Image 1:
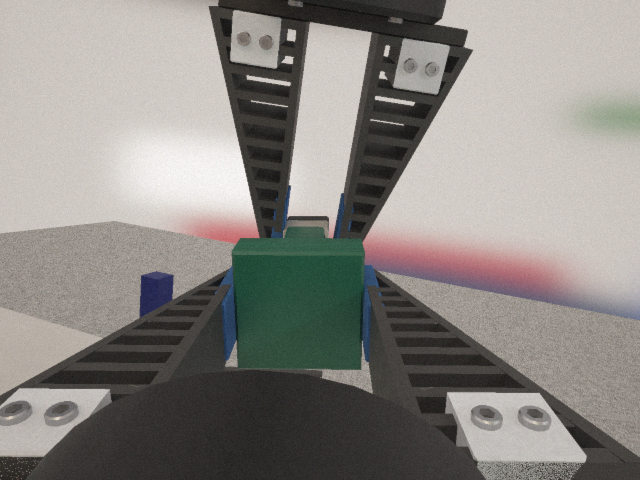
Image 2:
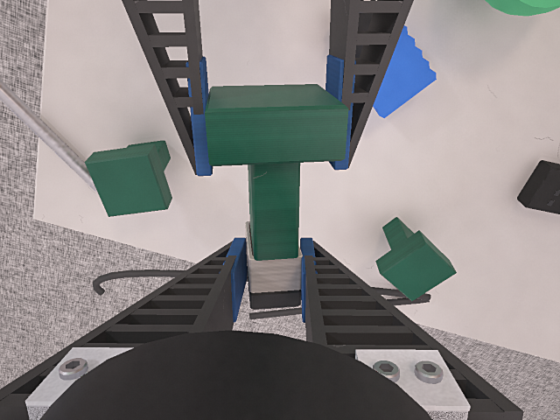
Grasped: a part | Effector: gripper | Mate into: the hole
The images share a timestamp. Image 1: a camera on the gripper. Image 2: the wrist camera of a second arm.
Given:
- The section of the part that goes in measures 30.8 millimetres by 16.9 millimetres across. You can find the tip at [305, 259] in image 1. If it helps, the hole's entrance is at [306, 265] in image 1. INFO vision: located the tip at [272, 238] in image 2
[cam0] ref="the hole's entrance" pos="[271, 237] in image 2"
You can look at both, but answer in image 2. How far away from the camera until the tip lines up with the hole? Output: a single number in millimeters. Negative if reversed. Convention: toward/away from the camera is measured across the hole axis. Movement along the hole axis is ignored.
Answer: +3.4
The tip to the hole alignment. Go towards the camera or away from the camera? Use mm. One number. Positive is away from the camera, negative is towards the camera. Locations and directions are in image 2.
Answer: +3.4
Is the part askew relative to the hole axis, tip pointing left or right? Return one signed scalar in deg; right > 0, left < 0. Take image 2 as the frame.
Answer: 0
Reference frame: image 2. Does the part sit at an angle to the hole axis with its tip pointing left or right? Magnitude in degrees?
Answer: 0°
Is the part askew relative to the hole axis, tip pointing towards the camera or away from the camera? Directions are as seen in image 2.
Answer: away
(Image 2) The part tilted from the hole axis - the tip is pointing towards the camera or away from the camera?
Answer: away
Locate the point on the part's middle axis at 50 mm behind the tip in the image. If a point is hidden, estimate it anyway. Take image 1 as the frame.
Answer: [299, 305]
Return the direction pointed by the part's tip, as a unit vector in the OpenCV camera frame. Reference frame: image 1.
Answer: [0.01, -0.28, 0.96]
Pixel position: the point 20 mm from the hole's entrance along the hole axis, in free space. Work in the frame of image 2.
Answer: [271, 192]
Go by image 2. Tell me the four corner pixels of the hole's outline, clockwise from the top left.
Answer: [248, 222], [287, 220], [298, 254], [252, 257]
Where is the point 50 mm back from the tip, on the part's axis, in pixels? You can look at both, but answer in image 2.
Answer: [271, 115]
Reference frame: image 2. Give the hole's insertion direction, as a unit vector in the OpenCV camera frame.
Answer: [0.00, 0.92, 0.39]
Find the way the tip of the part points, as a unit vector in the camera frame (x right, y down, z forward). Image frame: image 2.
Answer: [0.00, 0.90, 0.44]
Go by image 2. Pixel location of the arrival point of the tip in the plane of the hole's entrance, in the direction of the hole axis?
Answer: [272, 240]
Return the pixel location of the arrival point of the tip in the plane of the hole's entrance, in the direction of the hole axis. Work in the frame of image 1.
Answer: [305, 258]
